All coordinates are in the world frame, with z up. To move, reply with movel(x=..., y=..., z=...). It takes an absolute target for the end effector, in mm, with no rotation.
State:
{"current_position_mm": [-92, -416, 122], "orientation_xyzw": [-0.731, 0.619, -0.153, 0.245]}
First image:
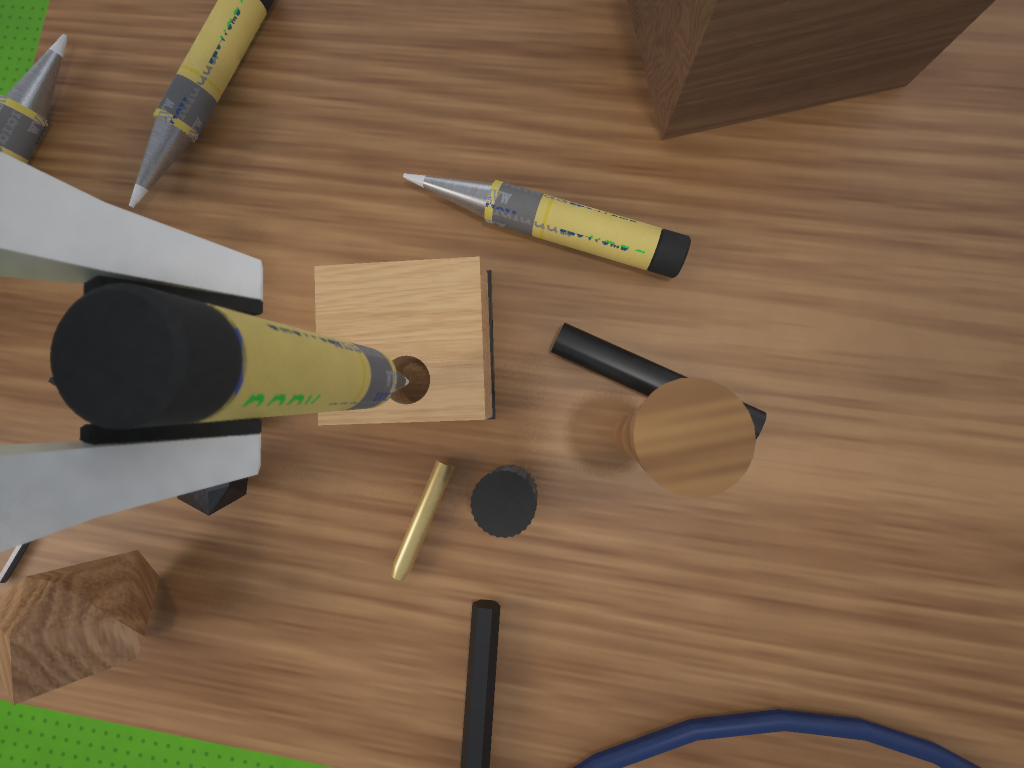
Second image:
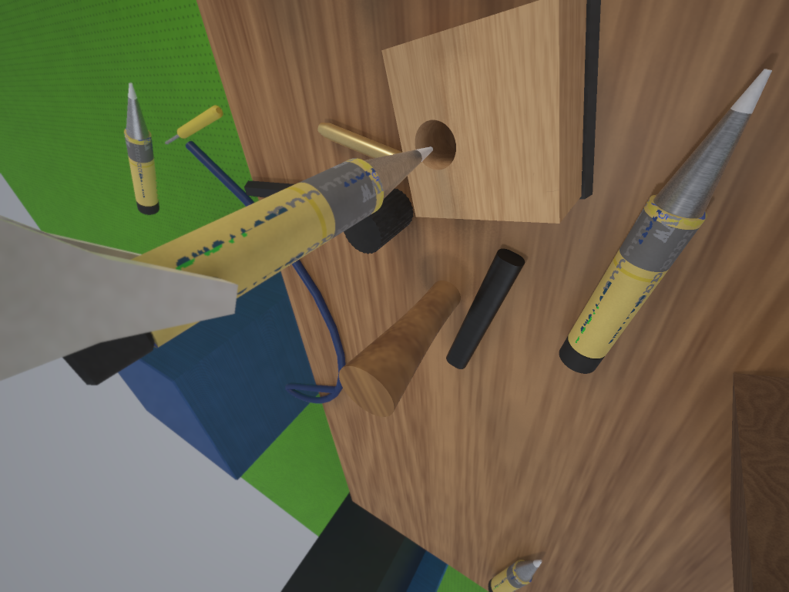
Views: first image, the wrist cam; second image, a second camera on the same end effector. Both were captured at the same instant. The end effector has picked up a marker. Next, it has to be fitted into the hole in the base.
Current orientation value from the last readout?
[-0.731, 0.619, -0.153, 0.245]
